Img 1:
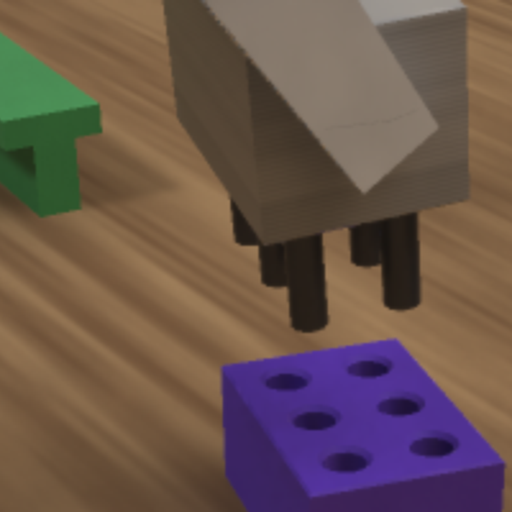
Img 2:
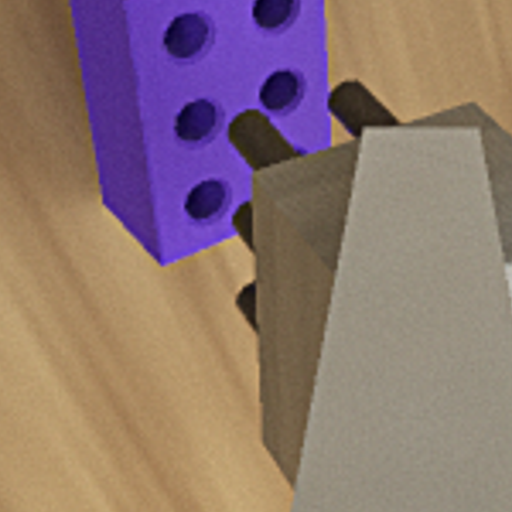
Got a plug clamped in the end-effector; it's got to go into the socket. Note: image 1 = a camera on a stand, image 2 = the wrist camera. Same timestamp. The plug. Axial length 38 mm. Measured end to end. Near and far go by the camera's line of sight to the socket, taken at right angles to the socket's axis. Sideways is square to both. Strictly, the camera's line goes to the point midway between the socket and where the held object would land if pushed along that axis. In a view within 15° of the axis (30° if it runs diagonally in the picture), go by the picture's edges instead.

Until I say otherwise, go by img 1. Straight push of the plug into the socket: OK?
No. Swing the plug's tail end 4° to the right and 5° away from the viewer, pivoting on its leading end. Move the plug 4.2 mm to the right and 1.7 mm away from the viewer. Then guide it straight in.
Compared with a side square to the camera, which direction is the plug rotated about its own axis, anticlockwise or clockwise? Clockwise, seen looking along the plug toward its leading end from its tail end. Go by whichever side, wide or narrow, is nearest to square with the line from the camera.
Anticlockwise
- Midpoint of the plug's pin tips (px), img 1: [324, 268]
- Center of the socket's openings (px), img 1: [356, 410]
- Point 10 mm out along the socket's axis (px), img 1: [357, 341]
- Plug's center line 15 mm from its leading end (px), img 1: [316, 156]
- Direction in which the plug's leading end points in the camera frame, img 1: [0.07, 0.74, 0.66]
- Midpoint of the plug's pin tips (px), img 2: [299, 199]
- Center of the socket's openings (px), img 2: [241, 107]
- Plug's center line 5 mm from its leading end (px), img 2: [319, 224]
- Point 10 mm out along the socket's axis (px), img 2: [282, 142]
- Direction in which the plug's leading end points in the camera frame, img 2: [-0.52, -0.50, 0.69]
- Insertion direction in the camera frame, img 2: [-0.60, -0.42, 0.69]
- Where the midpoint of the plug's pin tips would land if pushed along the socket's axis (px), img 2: [209, 120]
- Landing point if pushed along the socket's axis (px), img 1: [325, 416]
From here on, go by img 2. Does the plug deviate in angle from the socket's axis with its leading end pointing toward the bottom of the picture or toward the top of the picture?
Up
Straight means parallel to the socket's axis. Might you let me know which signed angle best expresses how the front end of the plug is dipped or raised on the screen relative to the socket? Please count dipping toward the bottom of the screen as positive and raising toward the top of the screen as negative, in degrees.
-6°
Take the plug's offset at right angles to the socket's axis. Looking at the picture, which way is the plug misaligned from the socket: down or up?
Down
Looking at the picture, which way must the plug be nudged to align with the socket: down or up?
Up
